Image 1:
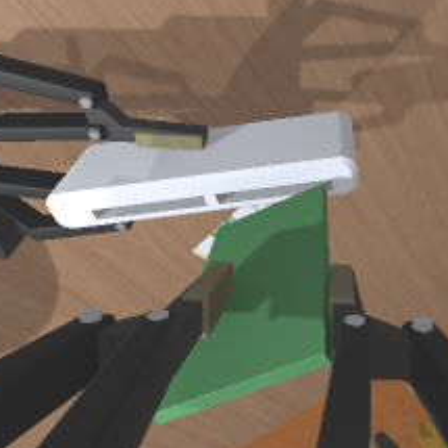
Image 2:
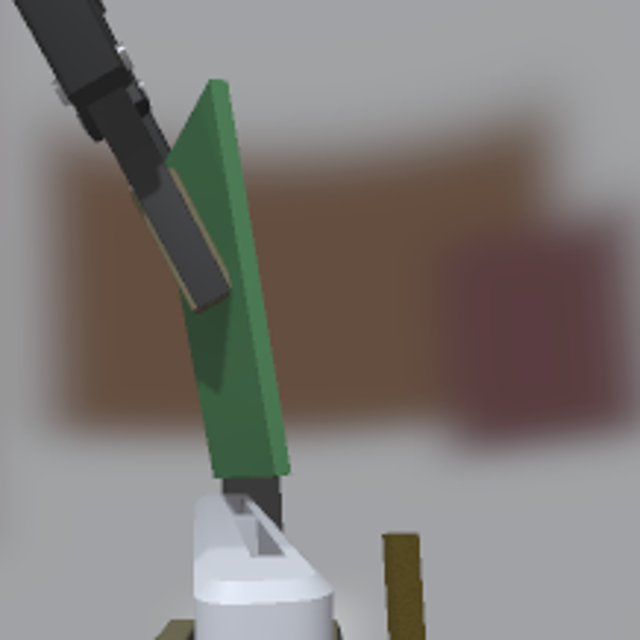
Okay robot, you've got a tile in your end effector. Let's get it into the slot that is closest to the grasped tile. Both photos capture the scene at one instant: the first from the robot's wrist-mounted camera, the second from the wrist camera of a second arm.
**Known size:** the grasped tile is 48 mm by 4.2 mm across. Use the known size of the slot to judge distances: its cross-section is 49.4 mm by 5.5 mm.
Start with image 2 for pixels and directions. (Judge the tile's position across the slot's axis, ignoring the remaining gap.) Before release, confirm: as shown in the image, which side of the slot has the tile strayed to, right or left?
Right

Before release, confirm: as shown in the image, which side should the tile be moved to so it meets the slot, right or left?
Left

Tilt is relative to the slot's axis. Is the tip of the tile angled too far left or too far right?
Too far right
